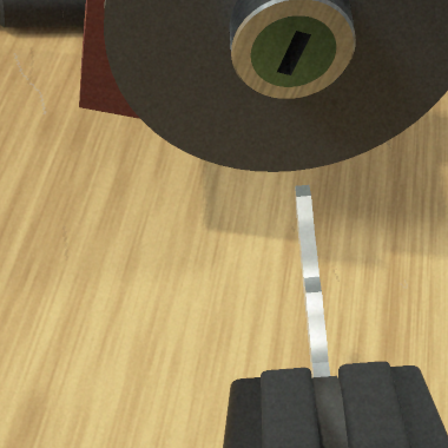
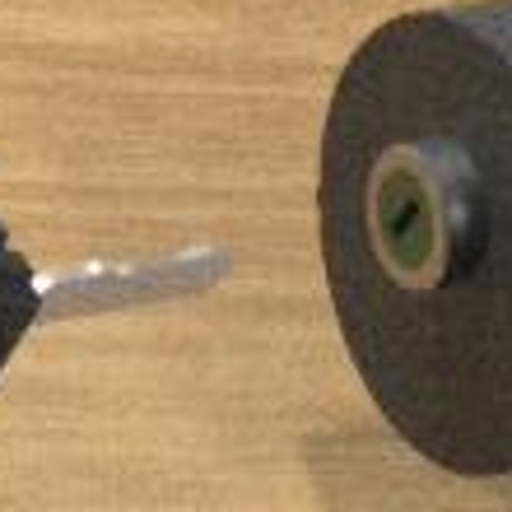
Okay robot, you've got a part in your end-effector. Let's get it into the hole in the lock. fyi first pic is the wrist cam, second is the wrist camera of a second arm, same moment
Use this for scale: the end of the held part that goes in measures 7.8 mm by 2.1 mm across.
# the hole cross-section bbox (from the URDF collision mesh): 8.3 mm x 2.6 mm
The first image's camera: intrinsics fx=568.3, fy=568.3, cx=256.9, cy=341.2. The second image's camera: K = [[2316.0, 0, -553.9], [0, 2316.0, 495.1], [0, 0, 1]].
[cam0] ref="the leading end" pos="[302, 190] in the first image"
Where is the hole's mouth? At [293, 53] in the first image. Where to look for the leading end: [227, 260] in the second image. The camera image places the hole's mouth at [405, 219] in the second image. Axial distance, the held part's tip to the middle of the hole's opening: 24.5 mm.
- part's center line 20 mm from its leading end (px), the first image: [314, 313]
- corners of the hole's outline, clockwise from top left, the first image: [296, 30], [311, 34], [291, 75], [276, 71]
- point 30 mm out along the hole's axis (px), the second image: [194, 260]
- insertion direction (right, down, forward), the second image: [0.98, -0.19, 0.10]
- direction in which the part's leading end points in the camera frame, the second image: [0.98, -0.19, 0.09]
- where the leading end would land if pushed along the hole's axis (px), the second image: [398, 227]
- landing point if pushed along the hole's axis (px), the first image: [287, 64]
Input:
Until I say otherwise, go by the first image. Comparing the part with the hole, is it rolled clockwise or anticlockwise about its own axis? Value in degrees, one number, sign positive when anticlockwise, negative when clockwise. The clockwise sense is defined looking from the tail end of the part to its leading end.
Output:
24
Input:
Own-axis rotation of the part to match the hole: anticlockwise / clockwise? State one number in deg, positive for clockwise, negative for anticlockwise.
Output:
24
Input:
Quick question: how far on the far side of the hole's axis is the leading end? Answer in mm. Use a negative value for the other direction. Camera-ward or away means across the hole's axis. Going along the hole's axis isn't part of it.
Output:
1.9
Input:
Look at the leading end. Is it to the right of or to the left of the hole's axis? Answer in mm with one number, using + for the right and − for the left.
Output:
-1.1
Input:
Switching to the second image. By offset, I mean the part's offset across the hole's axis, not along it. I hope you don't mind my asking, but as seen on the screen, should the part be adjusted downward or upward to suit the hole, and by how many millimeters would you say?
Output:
Upward, 0.9 mm
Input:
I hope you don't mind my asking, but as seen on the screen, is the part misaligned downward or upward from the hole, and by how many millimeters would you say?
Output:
Downward, 0.9 mm
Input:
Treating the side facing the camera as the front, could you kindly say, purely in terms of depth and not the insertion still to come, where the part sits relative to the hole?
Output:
Behind it
